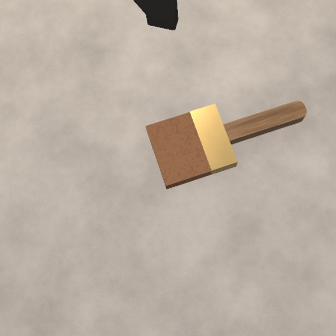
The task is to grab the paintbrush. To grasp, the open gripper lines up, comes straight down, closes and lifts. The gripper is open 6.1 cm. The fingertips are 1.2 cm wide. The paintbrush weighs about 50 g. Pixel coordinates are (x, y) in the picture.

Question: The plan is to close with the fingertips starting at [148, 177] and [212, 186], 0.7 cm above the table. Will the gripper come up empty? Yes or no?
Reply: Yes
